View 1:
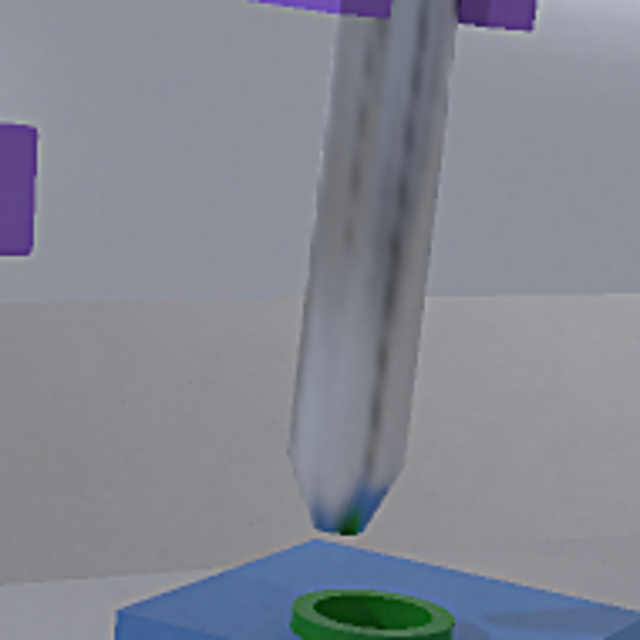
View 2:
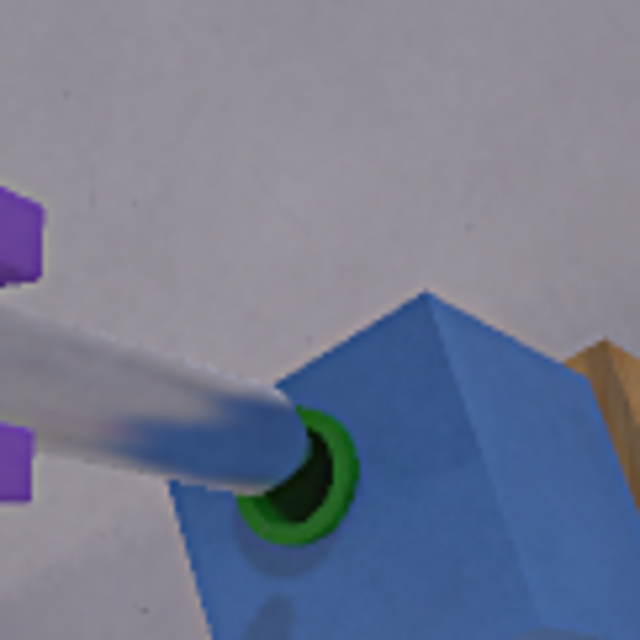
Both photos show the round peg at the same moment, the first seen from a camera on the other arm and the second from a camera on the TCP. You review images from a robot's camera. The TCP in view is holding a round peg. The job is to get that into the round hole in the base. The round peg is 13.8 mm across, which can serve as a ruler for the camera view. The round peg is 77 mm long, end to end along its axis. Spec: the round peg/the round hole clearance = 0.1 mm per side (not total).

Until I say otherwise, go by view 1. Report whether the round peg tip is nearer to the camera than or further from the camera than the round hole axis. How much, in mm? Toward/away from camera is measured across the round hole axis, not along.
Further, 3 mm
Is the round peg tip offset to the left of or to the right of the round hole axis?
Left
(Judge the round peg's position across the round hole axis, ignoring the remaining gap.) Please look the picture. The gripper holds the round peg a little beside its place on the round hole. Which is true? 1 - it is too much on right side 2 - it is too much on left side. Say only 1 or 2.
2
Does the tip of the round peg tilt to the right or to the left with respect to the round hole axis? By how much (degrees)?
Left, 1°
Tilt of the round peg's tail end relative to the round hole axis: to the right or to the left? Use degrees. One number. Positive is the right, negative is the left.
1
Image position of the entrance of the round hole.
[373, 611]
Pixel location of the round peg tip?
[337, 528]
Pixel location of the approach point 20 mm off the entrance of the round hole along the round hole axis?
[389, 444]
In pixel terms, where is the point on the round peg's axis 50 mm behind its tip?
[387, 101]
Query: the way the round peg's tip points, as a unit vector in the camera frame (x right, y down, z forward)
[-0.11, 0.98, 0.17]
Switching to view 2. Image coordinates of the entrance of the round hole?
[290, 475]
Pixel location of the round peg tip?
[290, 449]
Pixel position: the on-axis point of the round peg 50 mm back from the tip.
[24, 381]
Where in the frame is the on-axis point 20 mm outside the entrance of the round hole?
[203, 450]
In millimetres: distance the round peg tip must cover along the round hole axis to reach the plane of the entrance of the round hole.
9 mm
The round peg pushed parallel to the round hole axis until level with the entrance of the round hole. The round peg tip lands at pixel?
[326, 460]
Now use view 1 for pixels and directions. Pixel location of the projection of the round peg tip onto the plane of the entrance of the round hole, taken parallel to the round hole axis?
[331, 600]
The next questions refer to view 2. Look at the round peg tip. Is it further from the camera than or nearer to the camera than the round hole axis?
Nearer
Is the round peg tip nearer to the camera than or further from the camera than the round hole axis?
Nearer
